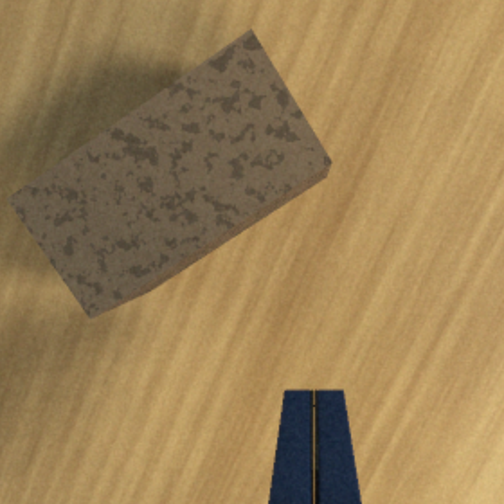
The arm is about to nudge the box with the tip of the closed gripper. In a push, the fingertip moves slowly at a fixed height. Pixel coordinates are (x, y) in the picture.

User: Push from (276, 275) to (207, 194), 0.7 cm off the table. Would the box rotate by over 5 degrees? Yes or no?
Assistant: No
